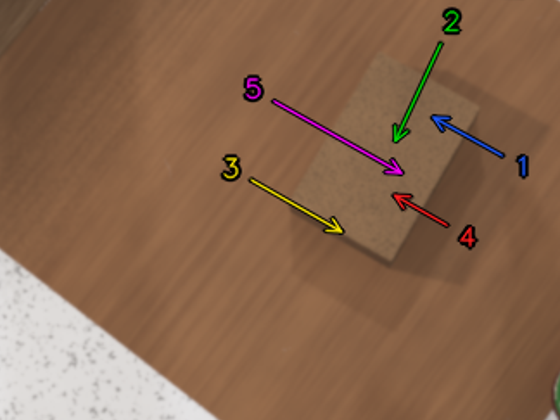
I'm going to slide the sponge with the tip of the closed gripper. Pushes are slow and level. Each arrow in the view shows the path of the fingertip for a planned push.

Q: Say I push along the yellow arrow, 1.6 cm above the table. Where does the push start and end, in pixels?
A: From (251, 179) to (341, 231)

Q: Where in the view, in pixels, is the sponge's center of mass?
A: (384, 159)

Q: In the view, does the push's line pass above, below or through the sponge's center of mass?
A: Below it

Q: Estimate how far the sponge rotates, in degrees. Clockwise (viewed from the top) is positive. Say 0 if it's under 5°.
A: -27
